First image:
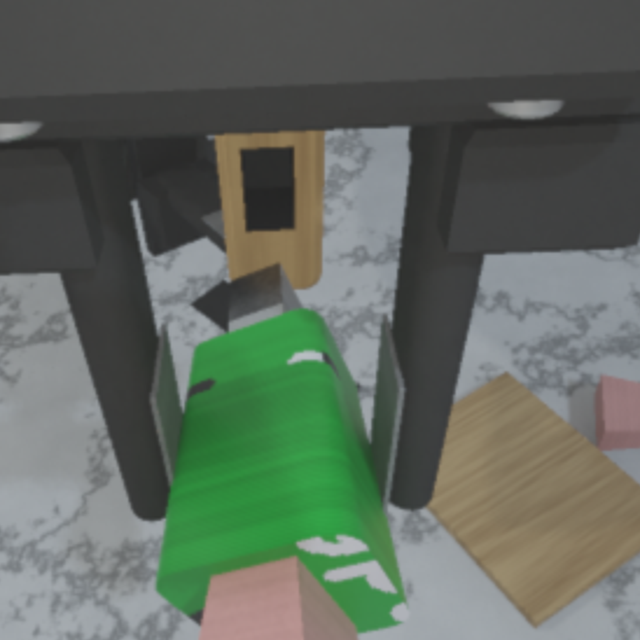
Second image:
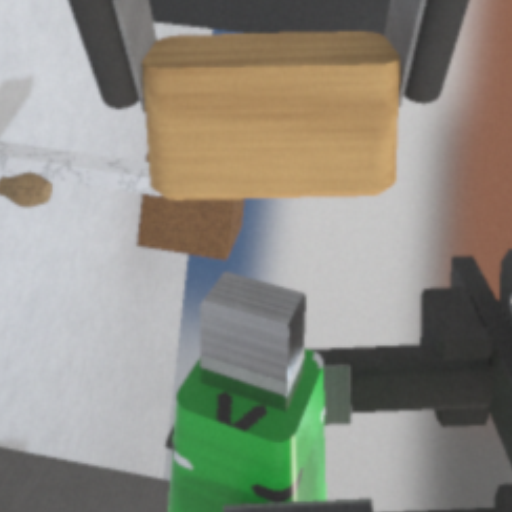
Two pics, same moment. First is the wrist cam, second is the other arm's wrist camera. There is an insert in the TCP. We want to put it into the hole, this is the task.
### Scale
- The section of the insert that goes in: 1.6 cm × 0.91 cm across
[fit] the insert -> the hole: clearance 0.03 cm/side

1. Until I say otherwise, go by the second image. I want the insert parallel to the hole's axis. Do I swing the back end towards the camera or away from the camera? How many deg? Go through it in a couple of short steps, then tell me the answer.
Leading end at (254,296)
30 mm back along its center line: (250,439)
If it were straight, that would be at (258,439)
The difference has a component of 0.6 px away from the camera
At about 4.82 px/mm, that's 0.6 / 4.82 = 0.1 mm
Its back end leans asin(0.1 / 30) = 0° that way
Final answer: 0°
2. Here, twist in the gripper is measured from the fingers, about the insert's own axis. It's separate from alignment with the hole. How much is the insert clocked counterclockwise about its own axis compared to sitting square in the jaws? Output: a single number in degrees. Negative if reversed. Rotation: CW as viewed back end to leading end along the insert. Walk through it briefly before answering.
Across its leading end, its midline runs from (214,285) to (296,308)
Square in the fingers, that would run from (210,295) to (298,297)
So it's rolled about 21° counterclockwise
Final answer: 21
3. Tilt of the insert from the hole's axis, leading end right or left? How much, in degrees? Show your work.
Leading end at (254,296)
30 mm back along its center line: (250,439)
If it were straight, that would be at (258,439)
The difference has a component of 7.3 px left
At about 5.44 px/mm, that's 7.3 / 5.44 = 1.3 mm
Its back end leans asin(1.3 / 30) = 2° that way, so its leading end points right
Final answer: 2° right
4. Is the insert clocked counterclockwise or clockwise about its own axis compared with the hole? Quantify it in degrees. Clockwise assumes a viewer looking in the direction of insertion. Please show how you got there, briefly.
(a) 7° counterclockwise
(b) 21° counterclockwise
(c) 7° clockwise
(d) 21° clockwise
Across its leading end, its midline runs from (214,285) to (296,308)
Matched to the hole, that would run from (210,295) to (298,297)
So it's rolled about 21° counterclockwise
Final answer: b
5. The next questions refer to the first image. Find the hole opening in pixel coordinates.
(268,191)
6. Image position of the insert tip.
(273,303)
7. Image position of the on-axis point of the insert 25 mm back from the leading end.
(279,412)
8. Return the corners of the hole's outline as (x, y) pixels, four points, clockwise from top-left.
(239,148), (294,146), (295,229), (245,232)
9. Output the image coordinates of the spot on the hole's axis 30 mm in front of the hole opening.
(272,289)
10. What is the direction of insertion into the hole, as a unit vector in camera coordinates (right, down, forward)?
[-0.03, -0.75, 0.67]
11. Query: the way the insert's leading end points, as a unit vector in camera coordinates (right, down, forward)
[-0.04, -0.78, 0.63]
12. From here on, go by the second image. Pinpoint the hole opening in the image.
(303,175)
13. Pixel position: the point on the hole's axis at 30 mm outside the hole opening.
(304,333)
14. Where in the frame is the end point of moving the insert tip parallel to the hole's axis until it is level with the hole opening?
(251,176)
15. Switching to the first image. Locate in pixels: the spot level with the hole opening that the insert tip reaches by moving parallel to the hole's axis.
(270,232)
